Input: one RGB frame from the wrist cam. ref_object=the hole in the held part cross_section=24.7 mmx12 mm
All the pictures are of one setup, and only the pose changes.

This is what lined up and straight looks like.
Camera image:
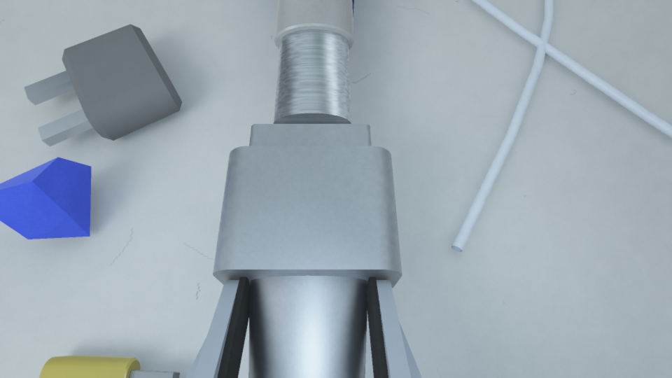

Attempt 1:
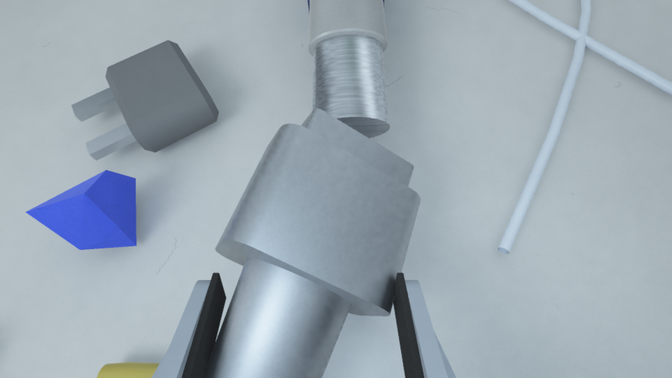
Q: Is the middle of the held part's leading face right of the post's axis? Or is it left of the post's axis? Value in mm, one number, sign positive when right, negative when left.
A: 0.0
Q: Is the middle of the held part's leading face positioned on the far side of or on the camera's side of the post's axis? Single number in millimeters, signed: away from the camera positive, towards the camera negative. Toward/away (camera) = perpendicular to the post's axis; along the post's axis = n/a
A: -0.1
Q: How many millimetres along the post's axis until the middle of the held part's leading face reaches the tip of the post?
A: 8.3 mm

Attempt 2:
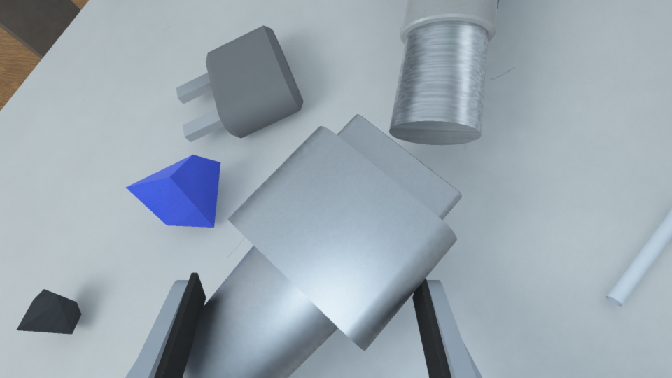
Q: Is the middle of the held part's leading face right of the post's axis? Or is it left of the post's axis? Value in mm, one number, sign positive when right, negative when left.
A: -6.9
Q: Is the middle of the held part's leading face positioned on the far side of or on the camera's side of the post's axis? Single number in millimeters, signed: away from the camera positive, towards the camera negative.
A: 2.0
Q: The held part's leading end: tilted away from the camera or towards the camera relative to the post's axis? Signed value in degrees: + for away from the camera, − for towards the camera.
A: -2
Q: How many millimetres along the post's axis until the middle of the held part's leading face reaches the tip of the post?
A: 10.2 mm

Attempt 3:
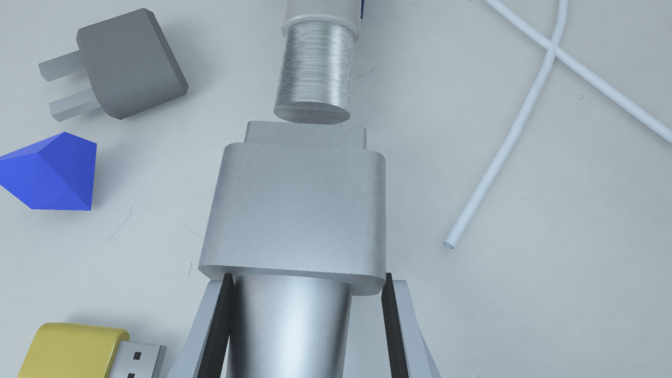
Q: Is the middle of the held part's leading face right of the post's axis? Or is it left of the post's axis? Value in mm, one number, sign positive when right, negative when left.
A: 0.0
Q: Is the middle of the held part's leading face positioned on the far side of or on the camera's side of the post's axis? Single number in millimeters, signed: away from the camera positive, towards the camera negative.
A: 0.0
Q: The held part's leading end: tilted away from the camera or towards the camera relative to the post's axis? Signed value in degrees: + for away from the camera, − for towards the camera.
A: 0
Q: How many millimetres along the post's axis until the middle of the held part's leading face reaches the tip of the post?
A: 11.3 mm

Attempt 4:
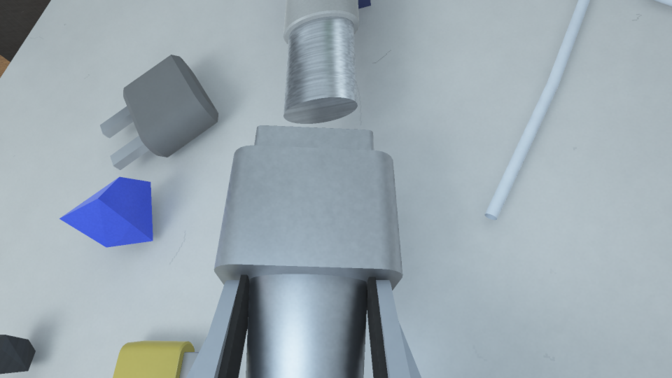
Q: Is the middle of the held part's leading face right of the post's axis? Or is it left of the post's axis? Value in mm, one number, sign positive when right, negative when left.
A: -1.4
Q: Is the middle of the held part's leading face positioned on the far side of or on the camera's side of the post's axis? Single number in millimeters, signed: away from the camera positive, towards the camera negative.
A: 2.6
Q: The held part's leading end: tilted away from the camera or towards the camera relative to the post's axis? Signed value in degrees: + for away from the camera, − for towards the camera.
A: 3
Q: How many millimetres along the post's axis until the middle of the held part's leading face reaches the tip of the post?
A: 12.5 mm

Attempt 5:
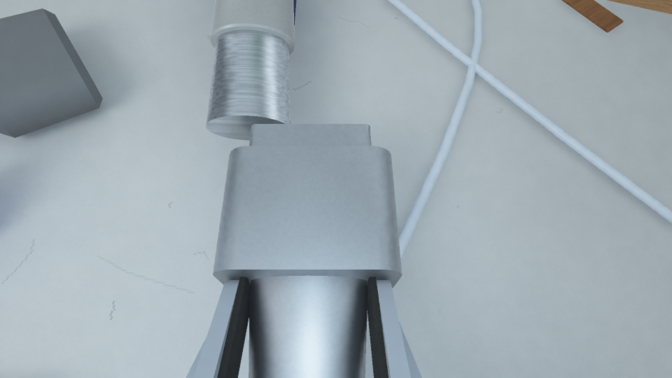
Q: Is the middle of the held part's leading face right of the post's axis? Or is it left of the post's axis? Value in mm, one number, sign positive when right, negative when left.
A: 18.8
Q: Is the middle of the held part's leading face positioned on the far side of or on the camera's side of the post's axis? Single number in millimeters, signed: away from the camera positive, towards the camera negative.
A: 2.8
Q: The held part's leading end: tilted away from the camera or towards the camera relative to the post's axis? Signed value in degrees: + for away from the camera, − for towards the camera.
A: -2
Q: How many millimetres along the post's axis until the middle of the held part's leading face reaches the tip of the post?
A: 3.3 mm

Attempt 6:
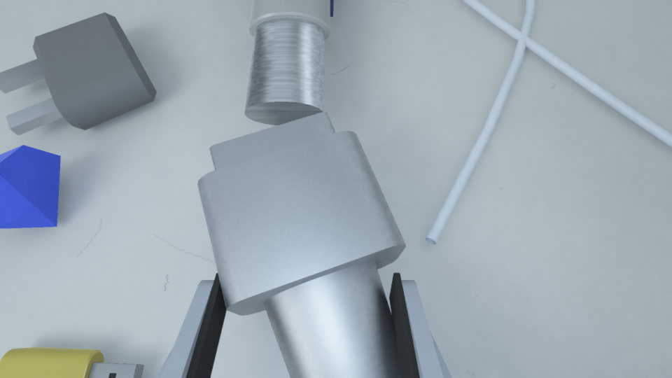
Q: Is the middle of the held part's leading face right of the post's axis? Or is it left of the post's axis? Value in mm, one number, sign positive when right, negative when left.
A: -2.3
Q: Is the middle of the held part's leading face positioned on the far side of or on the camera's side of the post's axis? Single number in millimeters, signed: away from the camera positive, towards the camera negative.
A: 1.3
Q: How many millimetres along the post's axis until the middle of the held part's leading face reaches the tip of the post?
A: 11.4 mm

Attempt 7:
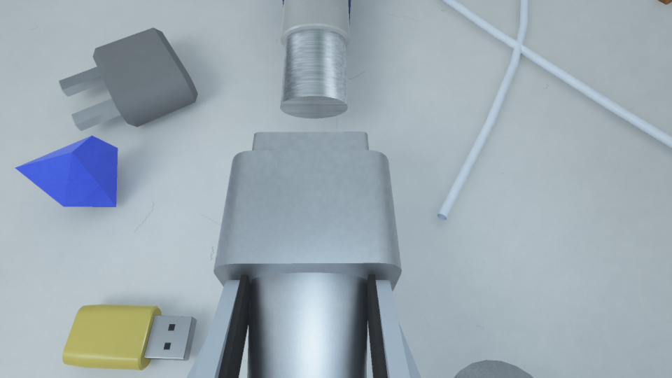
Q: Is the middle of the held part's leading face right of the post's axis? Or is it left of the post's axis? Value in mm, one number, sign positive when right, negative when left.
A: -0.3
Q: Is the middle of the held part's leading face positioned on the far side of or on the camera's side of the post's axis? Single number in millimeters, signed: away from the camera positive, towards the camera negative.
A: -5.1
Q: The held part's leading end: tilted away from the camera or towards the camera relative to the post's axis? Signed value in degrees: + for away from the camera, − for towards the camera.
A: 4
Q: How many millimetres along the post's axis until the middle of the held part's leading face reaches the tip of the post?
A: 24.0 mm
